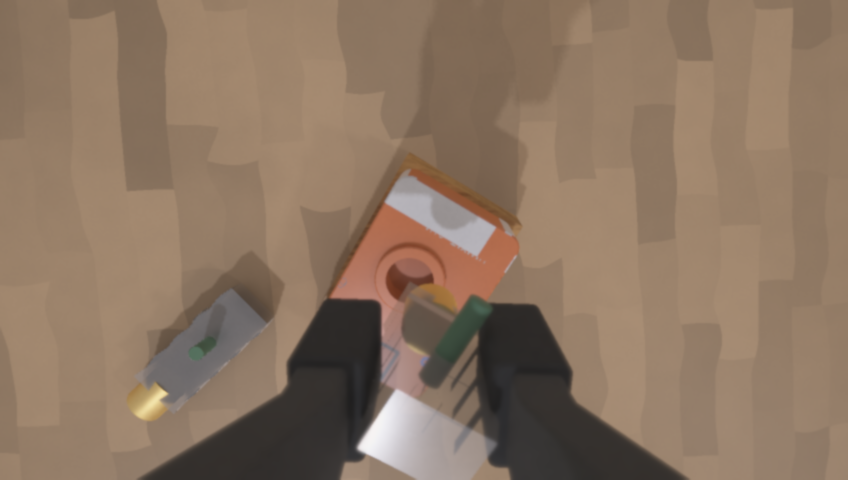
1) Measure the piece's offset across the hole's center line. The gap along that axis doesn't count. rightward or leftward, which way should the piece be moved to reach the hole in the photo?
leftward

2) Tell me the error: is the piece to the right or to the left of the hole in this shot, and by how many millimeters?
To the right, 6 millimeters

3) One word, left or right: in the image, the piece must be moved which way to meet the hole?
left

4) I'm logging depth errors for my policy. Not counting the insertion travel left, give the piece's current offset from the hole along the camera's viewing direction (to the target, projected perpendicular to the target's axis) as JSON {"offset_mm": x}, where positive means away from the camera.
{"offset_mm": -3}
